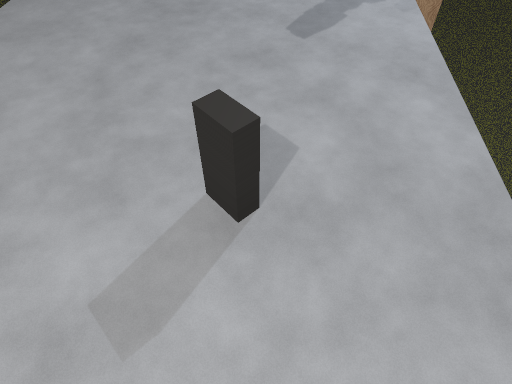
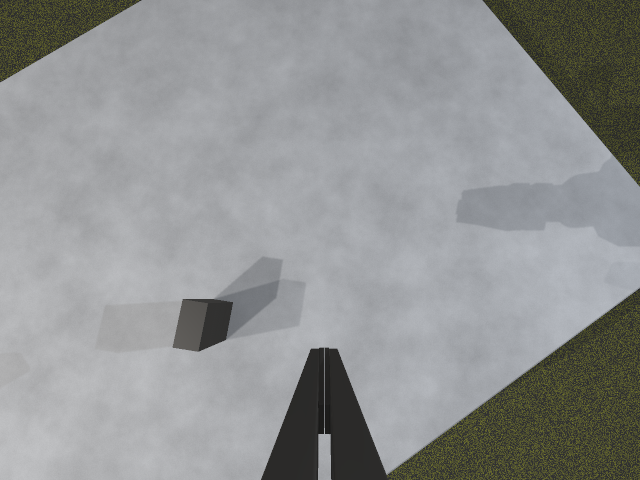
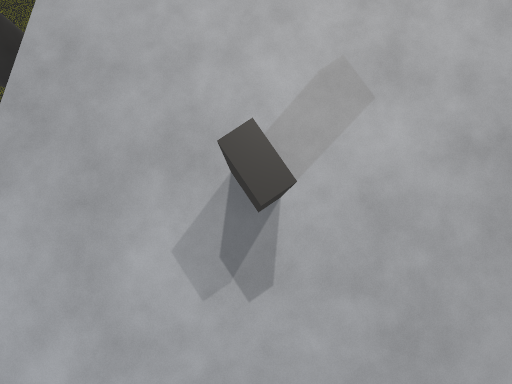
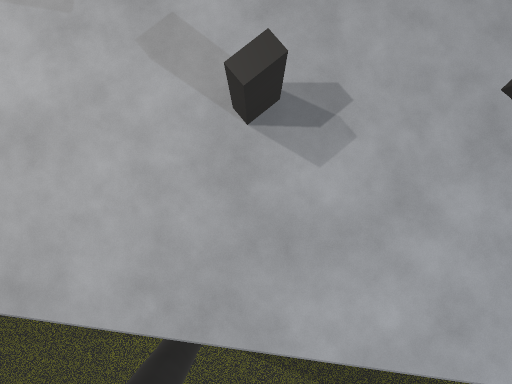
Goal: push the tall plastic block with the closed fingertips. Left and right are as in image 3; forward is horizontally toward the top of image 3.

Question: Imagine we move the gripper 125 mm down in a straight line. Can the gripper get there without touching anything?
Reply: Yes.
